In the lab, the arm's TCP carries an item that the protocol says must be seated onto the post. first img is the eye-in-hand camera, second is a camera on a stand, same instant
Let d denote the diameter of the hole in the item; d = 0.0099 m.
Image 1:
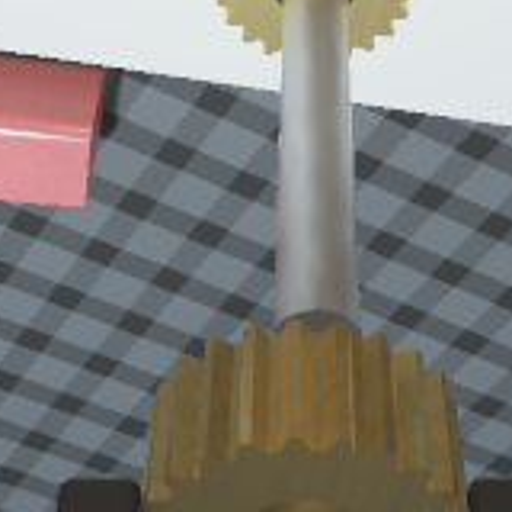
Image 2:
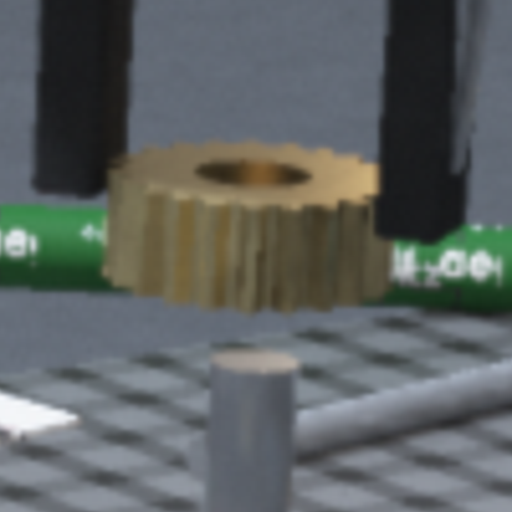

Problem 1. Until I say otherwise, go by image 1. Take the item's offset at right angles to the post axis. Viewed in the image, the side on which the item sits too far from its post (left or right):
Left

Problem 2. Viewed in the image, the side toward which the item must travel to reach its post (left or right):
Right
